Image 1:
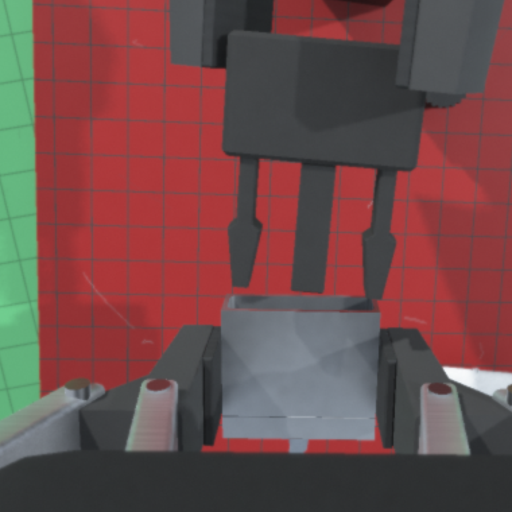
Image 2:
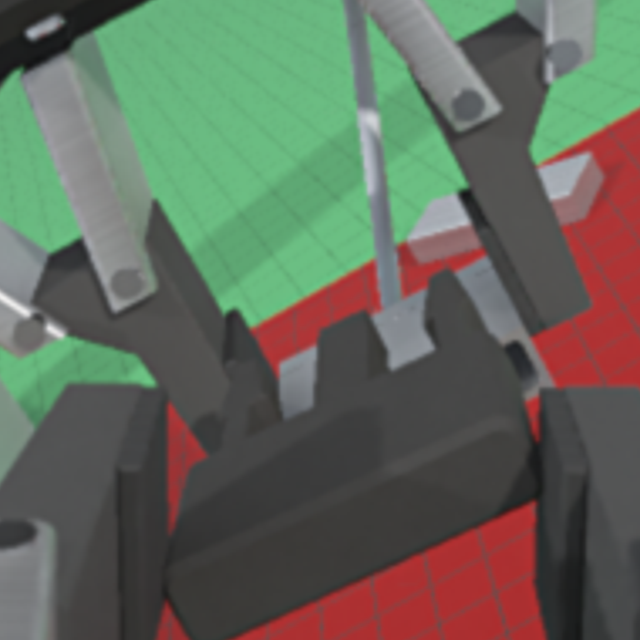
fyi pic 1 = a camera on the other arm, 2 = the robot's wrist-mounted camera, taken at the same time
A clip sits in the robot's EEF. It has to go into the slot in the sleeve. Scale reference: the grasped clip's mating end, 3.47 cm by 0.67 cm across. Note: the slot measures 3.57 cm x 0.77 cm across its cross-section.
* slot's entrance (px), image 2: x=418, y=418
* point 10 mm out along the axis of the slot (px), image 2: x=425, y=448
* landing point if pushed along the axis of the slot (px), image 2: x=348, y=310
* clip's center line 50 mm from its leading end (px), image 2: x=352, y=533
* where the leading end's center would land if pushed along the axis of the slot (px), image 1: x=306, y=338
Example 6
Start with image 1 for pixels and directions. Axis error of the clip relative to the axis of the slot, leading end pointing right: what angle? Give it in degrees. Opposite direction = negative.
-4
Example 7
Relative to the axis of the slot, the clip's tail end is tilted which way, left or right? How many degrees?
right, 4 deg
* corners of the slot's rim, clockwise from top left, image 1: x=230, y=295, x=371, y=297, x=374, y=310, x=226, y=308
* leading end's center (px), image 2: x=353, y=339
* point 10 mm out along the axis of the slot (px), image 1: x=301, y=264
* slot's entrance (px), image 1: x=300, y=302
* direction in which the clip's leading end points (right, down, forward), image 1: [-0.09, 0.97, 0.21]
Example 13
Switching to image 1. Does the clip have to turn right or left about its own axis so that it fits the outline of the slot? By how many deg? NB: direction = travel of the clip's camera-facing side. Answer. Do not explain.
right, 1 deg
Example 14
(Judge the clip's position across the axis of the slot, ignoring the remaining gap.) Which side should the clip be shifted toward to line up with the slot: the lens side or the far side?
the far side
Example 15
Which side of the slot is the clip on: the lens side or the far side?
the lens side
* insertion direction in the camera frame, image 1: [-0.02, 0.97, 0.22]
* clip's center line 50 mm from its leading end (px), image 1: x=329, y=44
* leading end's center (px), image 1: x=307, y=287
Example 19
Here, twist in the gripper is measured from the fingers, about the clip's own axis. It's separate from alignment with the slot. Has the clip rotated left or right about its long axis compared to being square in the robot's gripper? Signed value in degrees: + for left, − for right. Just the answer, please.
-27
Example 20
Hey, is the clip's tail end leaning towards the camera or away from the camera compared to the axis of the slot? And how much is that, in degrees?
0 deg
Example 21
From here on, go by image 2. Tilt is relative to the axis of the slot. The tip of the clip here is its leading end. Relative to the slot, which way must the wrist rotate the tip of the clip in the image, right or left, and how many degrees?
Left, 4 degrees
